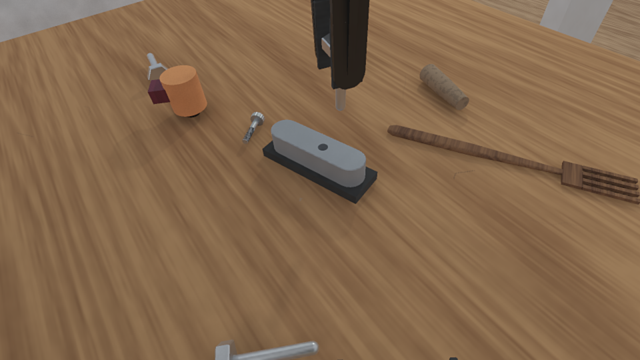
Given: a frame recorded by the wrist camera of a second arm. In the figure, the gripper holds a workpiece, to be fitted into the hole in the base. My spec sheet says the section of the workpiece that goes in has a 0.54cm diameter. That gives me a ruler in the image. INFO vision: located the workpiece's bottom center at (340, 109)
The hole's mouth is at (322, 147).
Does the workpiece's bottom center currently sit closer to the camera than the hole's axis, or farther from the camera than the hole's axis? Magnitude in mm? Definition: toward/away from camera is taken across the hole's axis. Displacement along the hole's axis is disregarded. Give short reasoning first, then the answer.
Bottom at (340, 109), hole at (322, 147)
Gap along the axis ≈ 21.8 mm
Pushed straight in, it lands at (340, 139)
Its miss has a component of 6.4 px farther from the camera
Scale that way ≈ 1.16 px/mm
Offset = 6.4 / 1.16 = 5.5 mm
Final answer: 5.5 mm farther

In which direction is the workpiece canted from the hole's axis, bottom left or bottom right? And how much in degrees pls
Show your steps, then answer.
Bottom at (340, 109)
10 mm back along its center line: (340, 94)
If it were straight, that would be at (340, 94)
The difference has a component of 0.5 px right
At about 1.92 px/mm, that's 0.5 / 1.92 = 0.3 mm
Its rear end leans asin(0.3 / 10) = 2° that way, so its bottom points left
Final answer: 2 deg left

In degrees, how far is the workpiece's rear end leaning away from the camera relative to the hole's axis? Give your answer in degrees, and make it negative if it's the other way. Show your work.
If it were straight, the workpiece would be seen about 53° from end-on
It's seen about 53° from end-on
Its rear end leans 53 - 53 = 0°
Final answer: 0

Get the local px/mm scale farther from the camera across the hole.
1.2

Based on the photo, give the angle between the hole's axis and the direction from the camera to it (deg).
47

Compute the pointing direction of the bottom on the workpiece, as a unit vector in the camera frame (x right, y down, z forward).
[0.02, 0.67, 0.74]

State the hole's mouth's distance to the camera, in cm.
21.0 cm
